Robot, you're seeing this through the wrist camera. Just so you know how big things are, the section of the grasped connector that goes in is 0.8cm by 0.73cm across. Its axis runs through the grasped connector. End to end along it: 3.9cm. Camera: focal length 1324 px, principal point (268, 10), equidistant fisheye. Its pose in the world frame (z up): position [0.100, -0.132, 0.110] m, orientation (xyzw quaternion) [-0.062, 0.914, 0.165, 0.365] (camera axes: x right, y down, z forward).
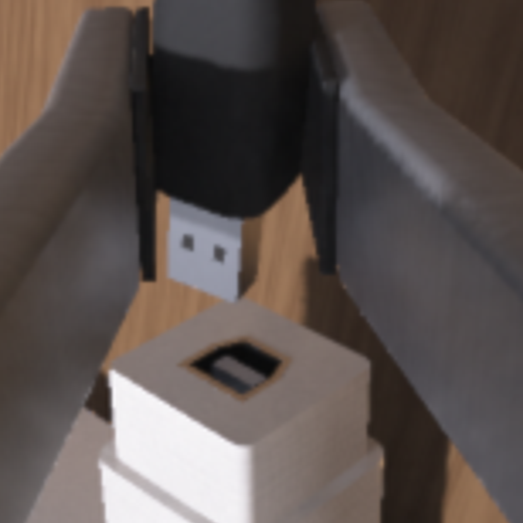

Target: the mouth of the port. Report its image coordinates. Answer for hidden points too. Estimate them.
(239, 365)

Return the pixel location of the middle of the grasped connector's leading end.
(218, 273)

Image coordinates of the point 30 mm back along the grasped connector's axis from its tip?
(234, 16)

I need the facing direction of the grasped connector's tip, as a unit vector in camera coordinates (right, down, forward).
[-0.07, 0.89, 0.46]

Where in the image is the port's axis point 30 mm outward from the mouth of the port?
(234, 123)

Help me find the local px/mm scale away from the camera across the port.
5.2

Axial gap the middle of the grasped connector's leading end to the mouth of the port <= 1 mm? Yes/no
no

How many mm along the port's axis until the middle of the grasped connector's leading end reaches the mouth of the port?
14.9 mm

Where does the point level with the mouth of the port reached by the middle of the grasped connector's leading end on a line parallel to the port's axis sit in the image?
(221, 388)

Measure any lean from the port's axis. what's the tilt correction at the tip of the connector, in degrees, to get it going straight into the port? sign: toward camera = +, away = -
+7°

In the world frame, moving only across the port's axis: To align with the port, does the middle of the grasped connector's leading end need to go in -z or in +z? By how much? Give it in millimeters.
-z, 4.4 mm

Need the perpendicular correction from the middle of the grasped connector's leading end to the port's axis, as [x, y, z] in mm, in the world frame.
[1.7, 0.0, -4.4]

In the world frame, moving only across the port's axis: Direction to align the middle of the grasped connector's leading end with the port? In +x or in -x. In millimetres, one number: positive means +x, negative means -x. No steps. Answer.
1.7

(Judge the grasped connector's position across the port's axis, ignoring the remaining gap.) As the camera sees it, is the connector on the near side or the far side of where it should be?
the near side

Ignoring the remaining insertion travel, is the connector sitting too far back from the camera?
No.

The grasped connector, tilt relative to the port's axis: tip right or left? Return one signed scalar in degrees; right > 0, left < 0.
-4

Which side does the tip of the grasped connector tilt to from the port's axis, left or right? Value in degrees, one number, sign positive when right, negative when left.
-4

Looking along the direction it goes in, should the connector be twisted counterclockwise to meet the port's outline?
No.

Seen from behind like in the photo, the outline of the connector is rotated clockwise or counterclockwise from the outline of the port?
counterclockwise

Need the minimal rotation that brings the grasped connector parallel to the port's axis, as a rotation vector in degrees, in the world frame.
[2, 0, 8]
